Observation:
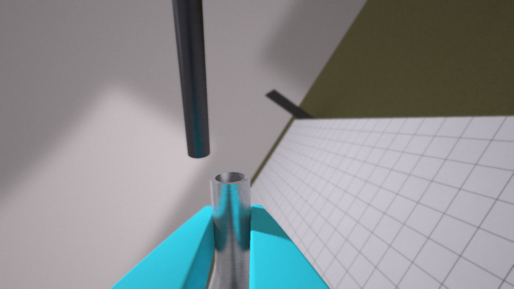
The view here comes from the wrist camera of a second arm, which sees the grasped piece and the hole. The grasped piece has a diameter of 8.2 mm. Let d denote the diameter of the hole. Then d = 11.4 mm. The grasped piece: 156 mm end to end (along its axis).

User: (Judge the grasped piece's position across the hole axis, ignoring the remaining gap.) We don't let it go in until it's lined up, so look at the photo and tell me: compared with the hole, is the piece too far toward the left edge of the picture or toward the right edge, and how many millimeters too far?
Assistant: Toward the left edge, 11.0 mm

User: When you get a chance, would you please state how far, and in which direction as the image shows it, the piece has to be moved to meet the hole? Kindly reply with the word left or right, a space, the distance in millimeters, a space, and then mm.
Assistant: right 11.0 mm

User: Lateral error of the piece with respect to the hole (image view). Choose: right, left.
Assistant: Left

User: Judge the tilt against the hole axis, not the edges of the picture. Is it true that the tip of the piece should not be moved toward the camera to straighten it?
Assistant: No

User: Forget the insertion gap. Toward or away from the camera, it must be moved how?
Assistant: Toward the camera

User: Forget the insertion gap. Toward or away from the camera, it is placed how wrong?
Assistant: Too far away from the camera
